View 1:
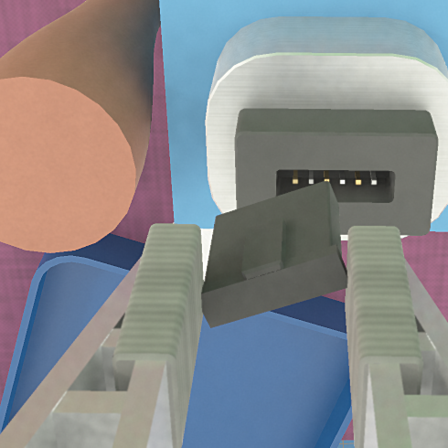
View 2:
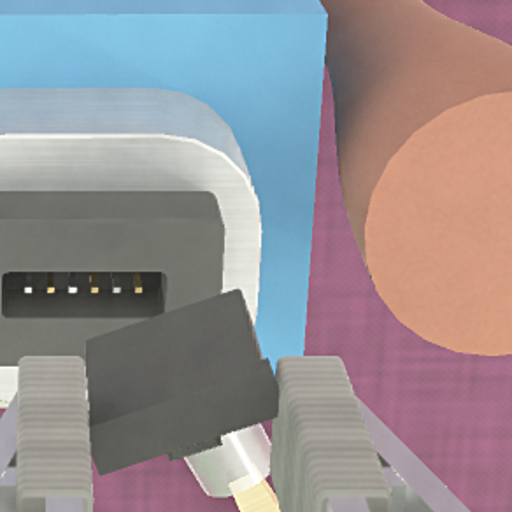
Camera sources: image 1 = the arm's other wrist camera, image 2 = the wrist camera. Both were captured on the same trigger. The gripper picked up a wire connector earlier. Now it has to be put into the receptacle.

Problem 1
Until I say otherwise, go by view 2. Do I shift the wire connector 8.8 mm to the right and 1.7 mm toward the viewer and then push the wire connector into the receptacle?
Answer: No. That move goes the wrong way. Roll the wire connector 21 deg clockwise, as seen from its rear end. Shift the wire connector 8.8 mm to the left and 1.7 mm toward the viewer. Then slide it straight in.
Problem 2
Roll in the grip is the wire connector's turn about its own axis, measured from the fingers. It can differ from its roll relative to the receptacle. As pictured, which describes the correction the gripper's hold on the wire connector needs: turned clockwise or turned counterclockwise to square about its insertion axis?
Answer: It needs to be turned clockwise.
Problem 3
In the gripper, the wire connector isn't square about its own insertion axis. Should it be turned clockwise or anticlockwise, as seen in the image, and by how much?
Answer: clockwise, 21°
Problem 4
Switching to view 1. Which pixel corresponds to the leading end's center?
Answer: (276, 211)
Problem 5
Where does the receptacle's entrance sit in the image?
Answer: (335, 186)
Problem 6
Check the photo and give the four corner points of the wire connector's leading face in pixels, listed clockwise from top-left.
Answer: (214, 215), (328, 178), (339, 206), (227, 242)
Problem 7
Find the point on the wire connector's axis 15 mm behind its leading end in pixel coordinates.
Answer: (273, 267)
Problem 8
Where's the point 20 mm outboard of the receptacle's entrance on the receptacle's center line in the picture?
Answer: (339, 255)
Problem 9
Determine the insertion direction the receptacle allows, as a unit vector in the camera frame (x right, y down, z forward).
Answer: [0.01, -0.49, 0.87]
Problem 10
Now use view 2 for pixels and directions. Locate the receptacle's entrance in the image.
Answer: (84, 295)
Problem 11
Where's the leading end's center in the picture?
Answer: (168, 332)
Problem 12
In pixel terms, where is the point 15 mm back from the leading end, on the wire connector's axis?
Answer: (179, 395)
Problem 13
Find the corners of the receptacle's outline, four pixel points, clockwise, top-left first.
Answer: (1, 272), (167, 272), (166, 318), (1, 318)
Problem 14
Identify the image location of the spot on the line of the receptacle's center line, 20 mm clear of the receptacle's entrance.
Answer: (89, 373)
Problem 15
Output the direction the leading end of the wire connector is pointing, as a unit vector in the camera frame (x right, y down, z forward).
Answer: [0.00, -0.41, 0.91]
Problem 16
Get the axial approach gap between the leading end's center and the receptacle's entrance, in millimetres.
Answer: 8.9
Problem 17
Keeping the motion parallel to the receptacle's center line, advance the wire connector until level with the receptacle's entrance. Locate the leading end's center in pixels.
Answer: (162, 299)
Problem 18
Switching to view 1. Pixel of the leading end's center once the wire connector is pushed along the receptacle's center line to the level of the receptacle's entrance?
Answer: (278, 182)
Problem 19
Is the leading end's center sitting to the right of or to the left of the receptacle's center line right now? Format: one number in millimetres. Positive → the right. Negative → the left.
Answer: -8.9
